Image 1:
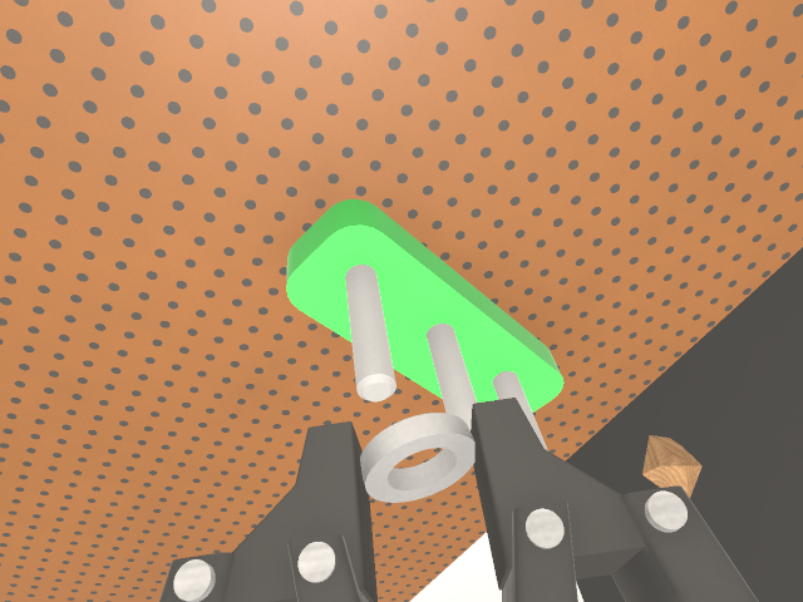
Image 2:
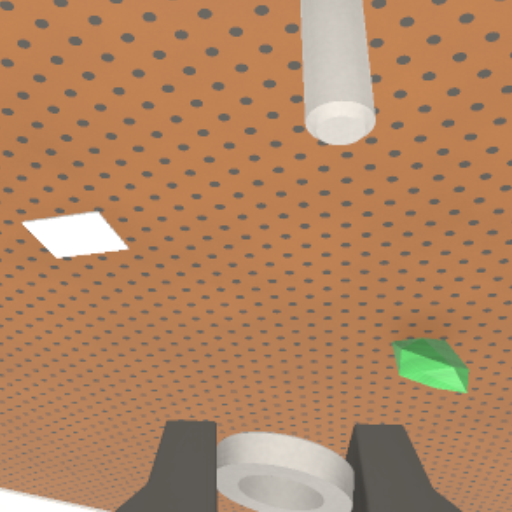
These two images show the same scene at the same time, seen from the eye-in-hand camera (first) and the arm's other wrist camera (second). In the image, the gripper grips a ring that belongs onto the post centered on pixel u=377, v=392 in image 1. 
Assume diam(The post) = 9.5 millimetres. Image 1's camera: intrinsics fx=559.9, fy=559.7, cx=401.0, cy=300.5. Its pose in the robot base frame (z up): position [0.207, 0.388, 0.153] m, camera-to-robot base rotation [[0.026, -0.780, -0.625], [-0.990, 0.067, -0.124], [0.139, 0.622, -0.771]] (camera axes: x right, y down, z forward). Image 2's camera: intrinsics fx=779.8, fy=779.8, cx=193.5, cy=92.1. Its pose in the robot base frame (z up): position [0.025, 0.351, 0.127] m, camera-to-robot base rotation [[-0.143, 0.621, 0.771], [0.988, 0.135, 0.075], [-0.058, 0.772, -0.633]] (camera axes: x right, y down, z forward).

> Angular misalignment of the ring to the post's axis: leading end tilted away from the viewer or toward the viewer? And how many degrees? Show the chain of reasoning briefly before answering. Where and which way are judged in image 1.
If it were straight, the ring would be seen about 54° from end-on
It's seen about 60° from end-on
Its rear end leans 60 - 54 = 6° away from the viewer, so its leading end points toward the viewer
Answer: Toward, 6°

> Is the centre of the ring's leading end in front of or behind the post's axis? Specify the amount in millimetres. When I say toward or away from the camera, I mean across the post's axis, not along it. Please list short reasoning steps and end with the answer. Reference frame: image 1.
Image 1: leading end at (414, 448), post at (377, 392)
Image 2: leading end at (284, 461), post at (340, 131)
Let g be the gap along the axis, d the offset away from image 1's camera, and s the offset to the right in image 1
s ≈ 5.3 mm
In image 1 it looks 9.5 mm out along the axis: 0.75 g + 0.67 d - 0.02 s = 9.5
In image 2 it looks 43.3 mm out along the axis: 0.8 g - 0.58 d - 0.13 s = 43.3
Solving: g = 36.1 mm, d = -26.1 mm
Answer: In front, 26.1 mm

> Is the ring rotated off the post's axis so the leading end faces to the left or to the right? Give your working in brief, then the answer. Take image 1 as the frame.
Leading end at (414, 448)
10 mm back along its center line: (435, 505)
If it were straight, that would be at (425, 504)
The difference has a component of 10.5 px to the right
At about 6.85 px/mm, that's 10.5 / 6.85 = 1.5 mm
Its rear end leans asin(1.5 / 10) = 9° that way, so its leading end points to the left
Answer: Left

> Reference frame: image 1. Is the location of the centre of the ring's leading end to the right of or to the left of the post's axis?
Right
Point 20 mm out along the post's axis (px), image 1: (387, 463)
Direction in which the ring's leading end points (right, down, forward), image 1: [-0.30, -0.66, 0.69]
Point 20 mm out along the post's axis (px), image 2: (351, 264)
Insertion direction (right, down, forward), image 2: [0.06, -0.77, 0.63]
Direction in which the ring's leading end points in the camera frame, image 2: [0.21, -0.69, 0.69]
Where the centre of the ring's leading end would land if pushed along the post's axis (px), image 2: (281, 223)
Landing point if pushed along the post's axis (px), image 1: (387, 305)
